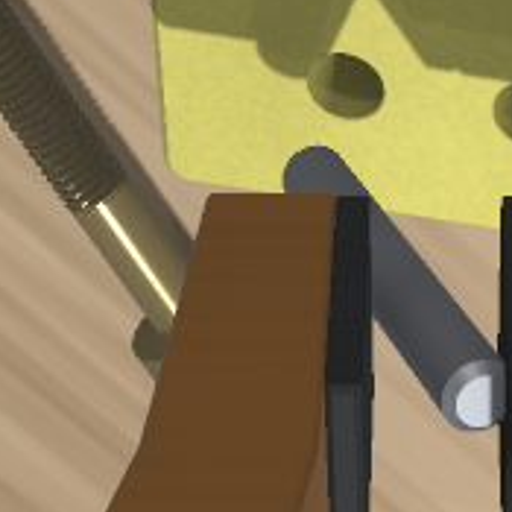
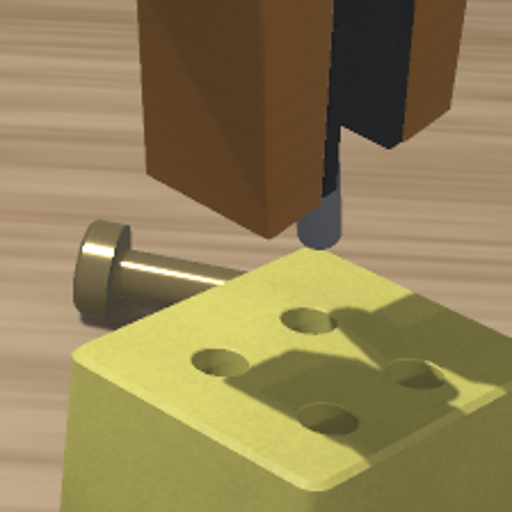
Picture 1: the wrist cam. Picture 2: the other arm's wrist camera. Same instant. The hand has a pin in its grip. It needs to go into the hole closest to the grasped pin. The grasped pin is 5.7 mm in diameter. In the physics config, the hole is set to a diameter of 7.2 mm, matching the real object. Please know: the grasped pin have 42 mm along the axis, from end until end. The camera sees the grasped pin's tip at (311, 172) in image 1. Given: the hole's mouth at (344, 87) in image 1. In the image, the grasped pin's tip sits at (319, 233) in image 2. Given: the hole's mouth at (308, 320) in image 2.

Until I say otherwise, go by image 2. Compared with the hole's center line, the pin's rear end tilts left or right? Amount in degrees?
left, 5.1°
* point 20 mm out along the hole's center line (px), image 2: (327, 181)
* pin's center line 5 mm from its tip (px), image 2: (318, 214)
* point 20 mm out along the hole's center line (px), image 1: (287, 226)
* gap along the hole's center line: 12.6 mm
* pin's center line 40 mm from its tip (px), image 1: (471, 385)
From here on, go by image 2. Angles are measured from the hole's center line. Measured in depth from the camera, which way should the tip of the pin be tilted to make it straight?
Toward the camera
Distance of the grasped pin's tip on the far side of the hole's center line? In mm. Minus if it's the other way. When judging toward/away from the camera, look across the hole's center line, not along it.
-0.2
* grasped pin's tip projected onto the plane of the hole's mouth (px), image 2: (308, 320)
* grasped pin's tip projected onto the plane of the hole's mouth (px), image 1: (346, 87)
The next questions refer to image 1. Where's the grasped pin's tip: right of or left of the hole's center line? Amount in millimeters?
right, 0.2 mm
